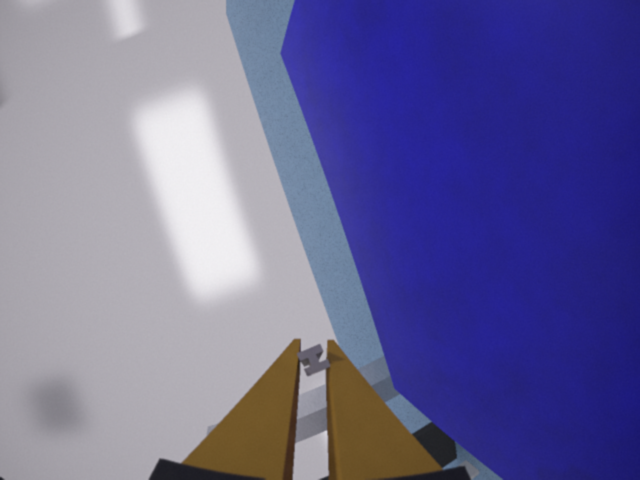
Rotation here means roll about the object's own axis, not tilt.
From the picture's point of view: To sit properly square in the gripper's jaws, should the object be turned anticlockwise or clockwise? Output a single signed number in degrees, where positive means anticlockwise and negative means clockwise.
-26
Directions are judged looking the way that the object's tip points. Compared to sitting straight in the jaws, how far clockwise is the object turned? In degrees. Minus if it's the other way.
-26
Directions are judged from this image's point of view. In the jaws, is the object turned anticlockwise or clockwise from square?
Anticlockwise
